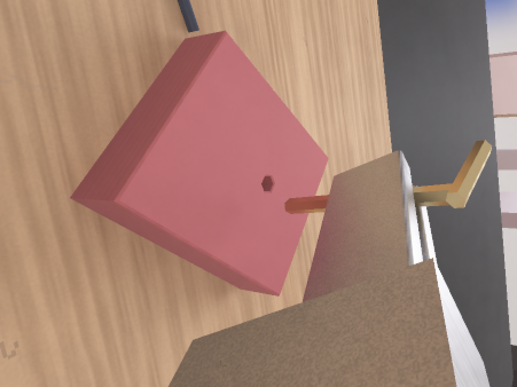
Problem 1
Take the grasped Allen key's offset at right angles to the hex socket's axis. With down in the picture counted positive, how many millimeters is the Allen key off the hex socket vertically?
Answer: 6.7 mm
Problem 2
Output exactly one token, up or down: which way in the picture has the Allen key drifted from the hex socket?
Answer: down
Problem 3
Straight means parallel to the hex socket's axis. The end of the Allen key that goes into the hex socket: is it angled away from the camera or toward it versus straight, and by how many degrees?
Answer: Away from the camera, 12°
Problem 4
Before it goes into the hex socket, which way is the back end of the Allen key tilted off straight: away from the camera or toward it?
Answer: The back end is tilted 12° toward the camera.
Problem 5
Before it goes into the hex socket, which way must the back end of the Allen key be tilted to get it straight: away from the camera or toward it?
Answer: The back end must be tilted 12° away from the camera.
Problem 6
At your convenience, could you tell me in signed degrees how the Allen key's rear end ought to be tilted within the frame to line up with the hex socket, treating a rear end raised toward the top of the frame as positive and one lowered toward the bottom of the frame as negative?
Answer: -5°
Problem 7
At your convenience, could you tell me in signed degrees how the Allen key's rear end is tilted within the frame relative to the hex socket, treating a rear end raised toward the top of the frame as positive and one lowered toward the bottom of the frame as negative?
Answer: +5°
